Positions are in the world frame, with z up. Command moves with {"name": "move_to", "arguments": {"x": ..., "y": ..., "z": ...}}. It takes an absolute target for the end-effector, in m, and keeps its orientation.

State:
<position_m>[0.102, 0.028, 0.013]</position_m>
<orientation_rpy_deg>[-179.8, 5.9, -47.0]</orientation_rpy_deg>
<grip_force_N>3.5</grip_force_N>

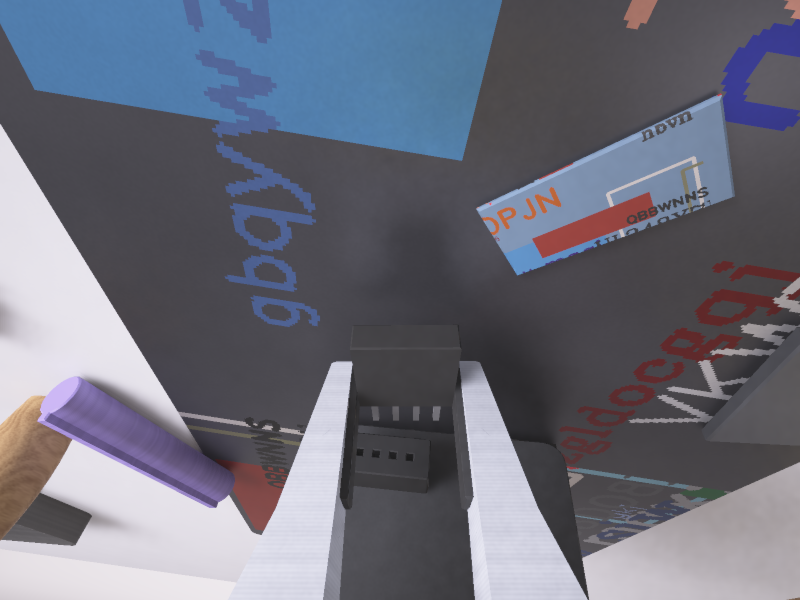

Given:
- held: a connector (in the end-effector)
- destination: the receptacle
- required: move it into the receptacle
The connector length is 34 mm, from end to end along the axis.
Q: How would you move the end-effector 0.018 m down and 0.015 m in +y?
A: {"name": "move_to", "arguments": {"x": 0.102, "y": 0.043, "z": -0.005}}
